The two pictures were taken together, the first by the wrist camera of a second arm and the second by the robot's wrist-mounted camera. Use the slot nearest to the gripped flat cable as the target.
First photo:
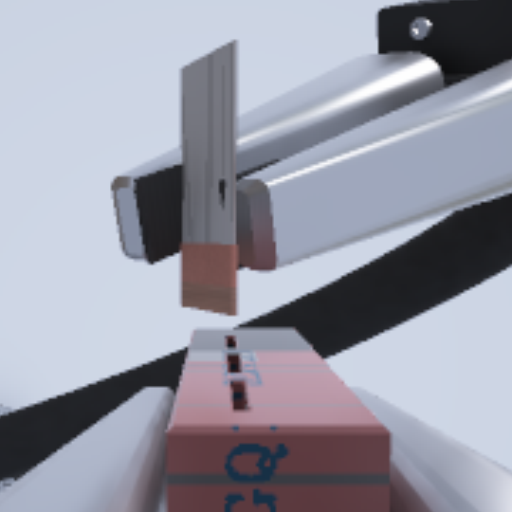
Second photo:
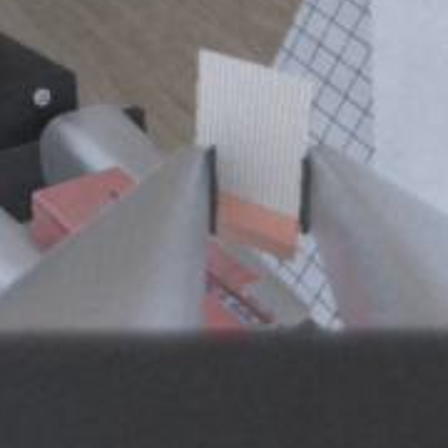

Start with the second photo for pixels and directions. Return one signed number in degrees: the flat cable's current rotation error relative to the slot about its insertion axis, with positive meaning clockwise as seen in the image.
-20
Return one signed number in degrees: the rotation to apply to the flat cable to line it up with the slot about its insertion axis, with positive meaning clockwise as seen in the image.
20
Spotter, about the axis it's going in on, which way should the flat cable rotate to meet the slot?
Clockwise
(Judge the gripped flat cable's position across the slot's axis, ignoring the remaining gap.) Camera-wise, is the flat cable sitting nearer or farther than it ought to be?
farther
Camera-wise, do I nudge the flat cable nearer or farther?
nearer
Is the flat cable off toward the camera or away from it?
away
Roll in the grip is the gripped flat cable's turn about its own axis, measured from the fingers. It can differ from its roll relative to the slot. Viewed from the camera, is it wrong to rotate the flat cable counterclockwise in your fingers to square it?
No
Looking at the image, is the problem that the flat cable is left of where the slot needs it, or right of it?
It's right of it.
